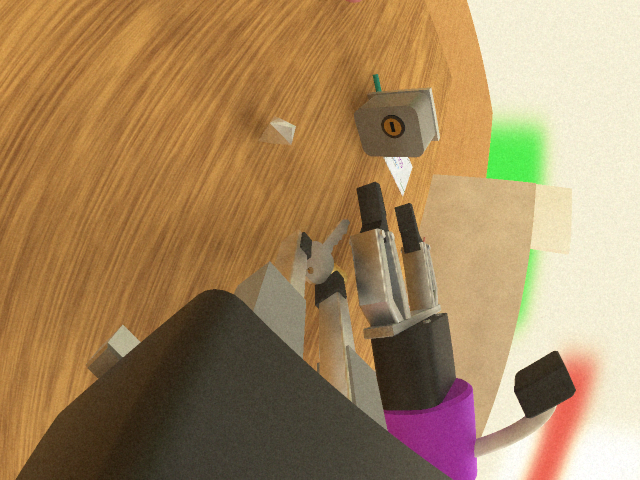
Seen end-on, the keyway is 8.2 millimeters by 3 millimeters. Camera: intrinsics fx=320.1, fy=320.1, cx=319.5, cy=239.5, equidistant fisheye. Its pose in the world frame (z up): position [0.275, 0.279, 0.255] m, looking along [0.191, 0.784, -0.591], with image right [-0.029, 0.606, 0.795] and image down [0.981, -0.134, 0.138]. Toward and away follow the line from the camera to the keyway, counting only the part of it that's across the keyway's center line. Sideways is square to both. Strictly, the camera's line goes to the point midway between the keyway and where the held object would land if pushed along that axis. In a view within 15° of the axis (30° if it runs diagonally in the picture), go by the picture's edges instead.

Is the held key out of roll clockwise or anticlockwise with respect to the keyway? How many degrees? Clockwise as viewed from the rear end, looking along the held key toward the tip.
25° anticlockwise
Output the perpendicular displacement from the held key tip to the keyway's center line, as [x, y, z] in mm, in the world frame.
[-23.7, -15.4, 4.8]
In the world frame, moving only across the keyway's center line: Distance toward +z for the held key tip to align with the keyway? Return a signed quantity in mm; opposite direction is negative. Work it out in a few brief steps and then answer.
Move to the right ≈ -17.0 mm, along [0.60, 0.39, 0.69]
Move away from the viewer ≈ -23.1 mm, along [0.58, 0.38, -0.72]
z: -17.0 × 0.69 + -23.1 × -0.72 = 4.9 mm
Final answer: 4.9
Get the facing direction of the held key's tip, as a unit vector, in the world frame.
[-0.54, 0.84, 0.01]
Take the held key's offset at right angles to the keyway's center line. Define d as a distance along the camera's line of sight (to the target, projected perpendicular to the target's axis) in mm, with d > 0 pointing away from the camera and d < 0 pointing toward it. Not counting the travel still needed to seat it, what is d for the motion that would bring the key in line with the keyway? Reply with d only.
-23.1
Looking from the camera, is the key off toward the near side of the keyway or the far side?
Far side
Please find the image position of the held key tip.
[347, 221]
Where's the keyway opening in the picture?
[392, 127]
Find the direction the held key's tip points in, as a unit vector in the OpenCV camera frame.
[0.53, -0.64, 0.55]
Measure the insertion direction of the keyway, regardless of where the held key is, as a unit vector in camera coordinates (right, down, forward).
[0.52, -0.65, 0.55]
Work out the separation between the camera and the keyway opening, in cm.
24.0 cm
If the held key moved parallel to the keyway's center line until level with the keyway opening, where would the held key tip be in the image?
[394, 160]
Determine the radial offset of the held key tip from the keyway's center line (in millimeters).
28.7
